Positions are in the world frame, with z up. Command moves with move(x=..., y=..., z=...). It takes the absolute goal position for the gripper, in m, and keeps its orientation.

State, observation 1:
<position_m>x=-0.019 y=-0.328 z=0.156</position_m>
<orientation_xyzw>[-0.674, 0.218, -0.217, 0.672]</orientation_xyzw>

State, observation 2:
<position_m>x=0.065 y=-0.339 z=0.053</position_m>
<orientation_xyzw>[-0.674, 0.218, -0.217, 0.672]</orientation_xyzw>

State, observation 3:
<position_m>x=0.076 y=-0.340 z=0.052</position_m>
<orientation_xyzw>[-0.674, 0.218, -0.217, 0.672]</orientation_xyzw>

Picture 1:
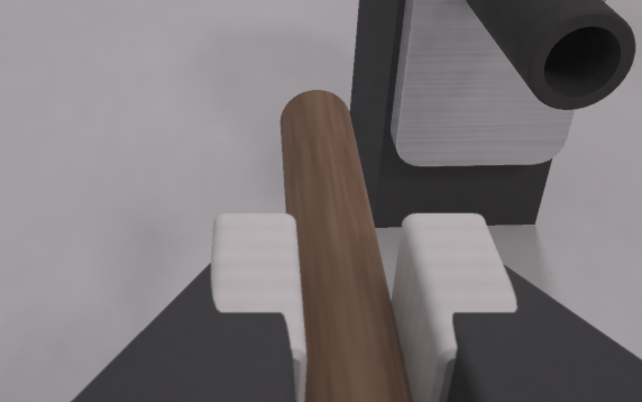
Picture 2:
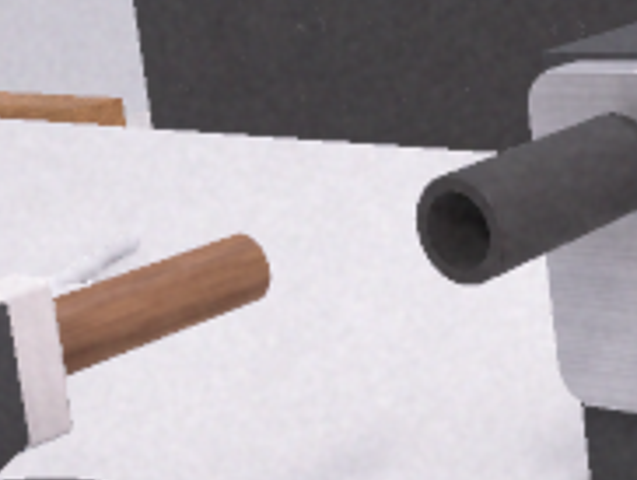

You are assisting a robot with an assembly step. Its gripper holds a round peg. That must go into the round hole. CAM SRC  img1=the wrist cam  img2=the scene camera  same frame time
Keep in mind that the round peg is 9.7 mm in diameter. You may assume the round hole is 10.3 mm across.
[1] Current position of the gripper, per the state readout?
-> x=0.076 y=-0.340 z=0.052
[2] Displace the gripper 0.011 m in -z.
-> move(x=0.076, y=-0.340, z=0.041)
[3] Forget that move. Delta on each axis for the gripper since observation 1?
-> x=0.095 y=-0.012 z=-0.104
